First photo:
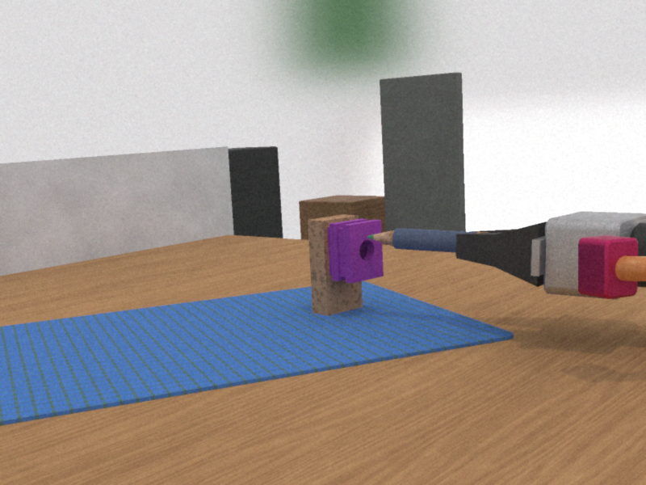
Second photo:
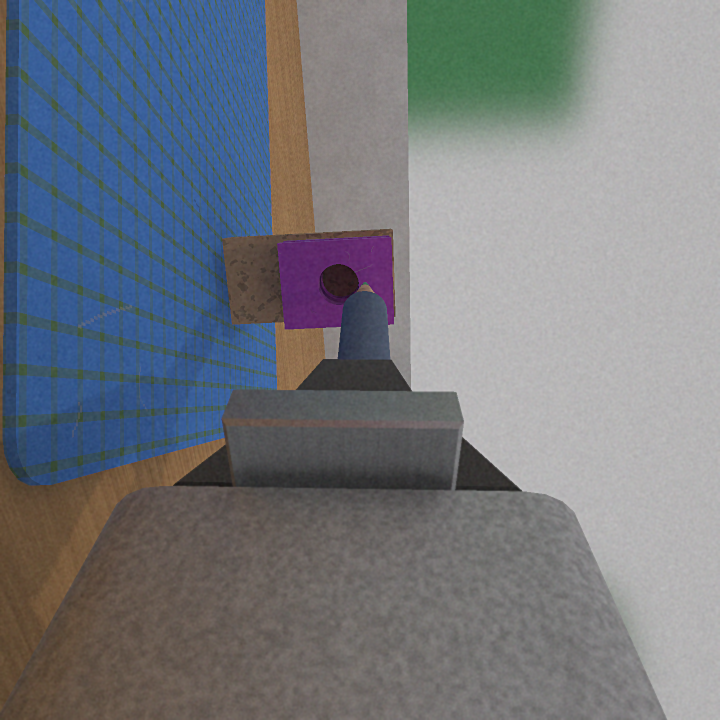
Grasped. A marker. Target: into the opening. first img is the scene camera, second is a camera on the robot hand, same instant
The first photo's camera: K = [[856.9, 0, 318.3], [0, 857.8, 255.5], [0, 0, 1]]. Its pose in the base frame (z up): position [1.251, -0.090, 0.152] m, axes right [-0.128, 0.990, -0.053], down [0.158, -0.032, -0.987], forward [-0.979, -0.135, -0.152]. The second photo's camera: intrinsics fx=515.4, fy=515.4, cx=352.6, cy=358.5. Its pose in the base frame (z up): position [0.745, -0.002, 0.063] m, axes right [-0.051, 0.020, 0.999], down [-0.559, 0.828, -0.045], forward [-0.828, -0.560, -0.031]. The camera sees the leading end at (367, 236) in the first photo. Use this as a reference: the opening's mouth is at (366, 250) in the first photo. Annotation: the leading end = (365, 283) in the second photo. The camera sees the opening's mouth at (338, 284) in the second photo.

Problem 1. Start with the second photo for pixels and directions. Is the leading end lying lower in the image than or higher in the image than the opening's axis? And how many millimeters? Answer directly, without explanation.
Higher, 0.6 mm

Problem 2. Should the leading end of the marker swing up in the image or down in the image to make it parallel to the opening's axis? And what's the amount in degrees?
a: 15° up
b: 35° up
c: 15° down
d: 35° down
c

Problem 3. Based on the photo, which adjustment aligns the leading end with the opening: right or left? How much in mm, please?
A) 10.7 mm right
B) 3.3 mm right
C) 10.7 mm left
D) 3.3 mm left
C

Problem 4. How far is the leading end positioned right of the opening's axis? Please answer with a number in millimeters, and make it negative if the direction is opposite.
10.7
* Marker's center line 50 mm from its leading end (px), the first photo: (426, 240)
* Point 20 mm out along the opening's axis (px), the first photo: (385, 252)
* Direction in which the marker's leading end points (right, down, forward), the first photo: [-0.84, -0.06, 0.54]
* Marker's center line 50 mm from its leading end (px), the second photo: (364, 345)
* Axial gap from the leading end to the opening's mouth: 1.5 mm
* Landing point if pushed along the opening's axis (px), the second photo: (365, 283)
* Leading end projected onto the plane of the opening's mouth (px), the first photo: (366, 236)
